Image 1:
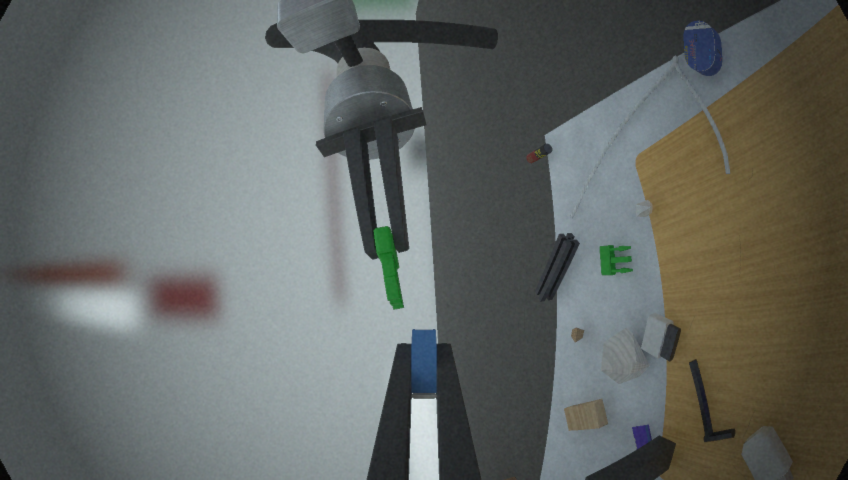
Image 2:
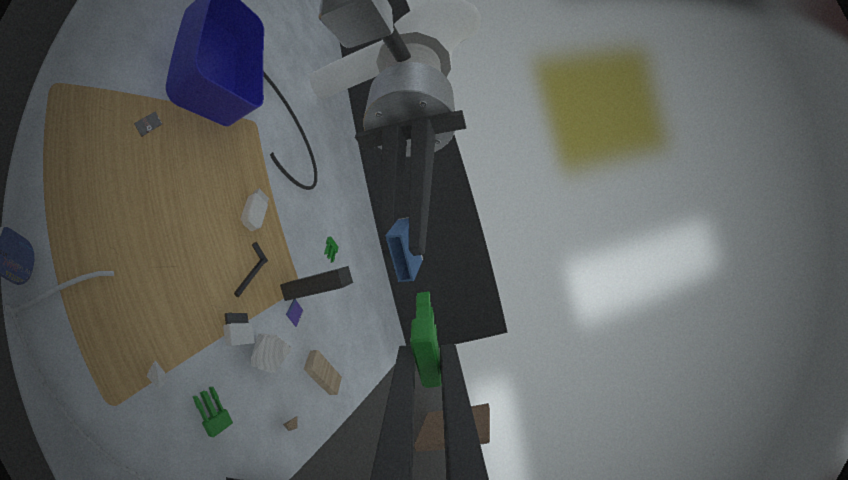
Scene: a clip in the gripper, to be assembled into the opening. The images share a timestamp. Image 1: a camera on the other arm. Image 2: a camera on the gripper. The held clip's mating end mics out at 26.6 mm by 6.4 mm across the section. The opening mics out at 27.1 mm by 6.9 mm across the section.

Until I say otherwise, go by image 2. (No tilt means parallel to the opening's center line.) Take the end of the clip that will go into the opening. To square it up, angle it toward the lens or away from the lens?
Toward the lens

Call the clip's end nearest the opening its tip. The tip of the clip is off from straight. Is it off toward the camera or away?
away

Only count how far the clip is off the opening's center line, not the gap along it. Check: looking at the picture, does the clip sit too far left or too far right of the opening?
Too far right

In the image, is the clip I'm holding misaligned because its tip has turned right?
No

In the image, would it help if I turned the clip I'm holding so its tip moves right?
Yes

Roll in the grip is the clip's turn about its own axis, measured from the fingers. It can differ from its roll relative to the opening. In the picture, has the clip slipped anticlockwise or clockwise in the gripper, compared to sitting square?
anticlockwise

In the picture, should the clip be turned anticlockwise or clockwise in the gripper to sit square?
clockwise

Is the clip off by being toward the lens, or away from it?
Away from the lens, 11.3 mm.
